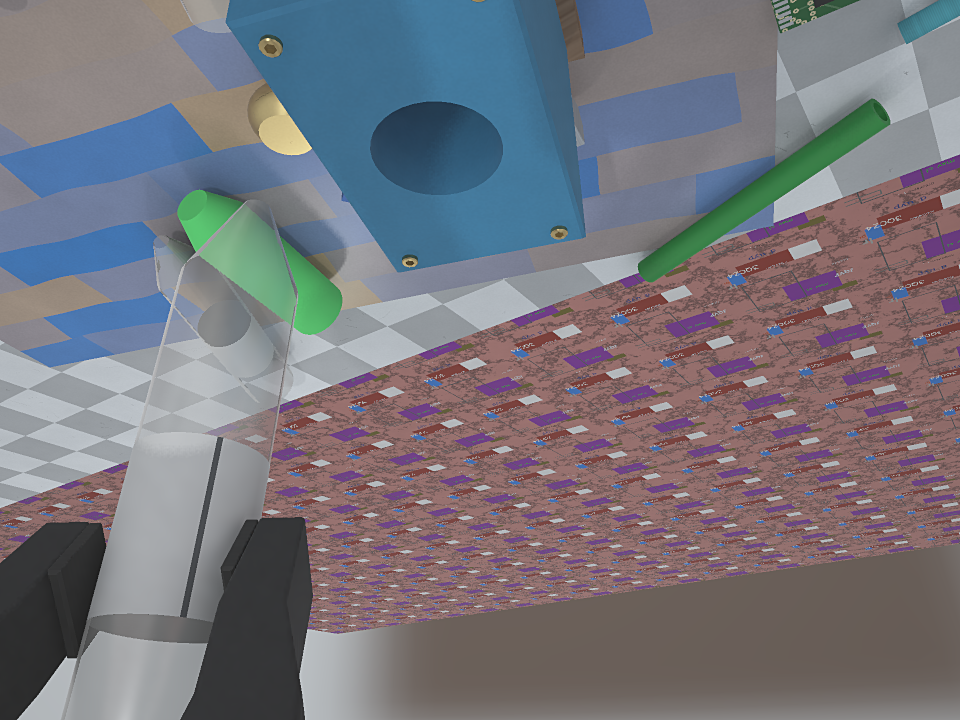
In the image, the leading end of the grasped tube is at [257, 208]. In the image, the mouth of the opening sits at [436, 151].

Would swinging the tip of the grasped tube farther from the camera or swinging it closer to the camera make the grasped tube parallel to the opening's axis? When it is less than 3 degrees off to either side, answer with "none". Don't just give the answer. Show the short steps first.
Tip at [257, 208]
50 mm back along its center line: [212, 414]
If it were straight, that would be at [227, 418]
The difference has a component of 3.3 px closer to the camera
At about 2.16 px/mm, that's 3.3 / 2.16 = 1.5 mm
Its back end leans asin(1.5 / 50) = 2° that way, so its tip points farther from the camera
Final answer: none

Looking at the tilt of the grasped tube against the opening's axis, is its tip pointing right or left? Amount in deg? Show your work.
Tip at [257, 208]
50 mm back along its center line: [212, 414]
If it were straight, that would be at [227, 418]
The difference has a component of 13.8 px left
At about 5.56 px/mm, that's 13.8 / 5.56 = 2.5 mm
Its back end leans asin(2.5 / 50) = 3° that way, so its tip points right
Final answer: 3 degrees right

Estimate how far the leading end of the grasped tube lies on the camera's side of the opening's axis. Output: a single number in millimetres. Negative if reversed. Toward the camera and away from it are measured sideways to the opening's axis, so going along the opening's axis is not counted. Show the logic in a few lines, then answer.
Tip at [257, 208], opening at [436, 151]
Gap along the axis ≈ 0.3 mm
Pushed straight in, it lands at [257, 207]
Its miss has a component of 76.6 px farther from the camera
Scale that way ≈ 3.15 px/mm
Offset = 76.6 / 3.15 = 24.3 mm
Final answer: -24.3

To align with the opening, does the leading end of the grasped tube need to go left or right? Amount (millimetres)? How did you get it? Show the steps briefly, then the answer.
Tip at [257, 208], opening at [436, 151]
Gap along the axis ≈ 0.3 mm
Pushed straight in, it lands at [257, 207]
Its miss has a component of 174.4 px left
Scale that way ≈ 4.85 px/mm
Offset = 174.4 / 4.85 = 36.0 mm
Final answer: 36.0 mm right

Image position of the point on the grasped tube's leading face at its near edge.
[256, 199]

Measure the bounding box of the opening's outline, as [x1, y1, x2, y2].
[370, 101, 502, 194]

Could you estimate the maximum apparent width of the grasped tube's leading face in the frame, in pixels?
28

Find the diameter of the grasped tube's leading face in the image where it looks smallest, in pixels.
17

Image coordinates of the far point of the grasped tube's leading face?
[257, 217]

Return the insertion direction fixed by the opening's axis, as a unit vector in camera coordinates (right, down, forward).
[-0.02, -0.88, 0.47]

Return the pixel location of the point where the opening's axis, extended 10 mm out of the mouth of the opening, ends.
[436, 190]

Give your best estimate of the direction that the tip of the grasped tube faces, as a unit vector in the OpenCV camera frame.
[0.02, -0.87, 0.50]

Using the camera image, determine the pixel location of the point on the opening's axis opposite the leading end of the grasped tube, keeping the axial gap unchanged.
[436, 153]

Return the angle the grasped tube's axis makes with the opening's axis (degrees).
3
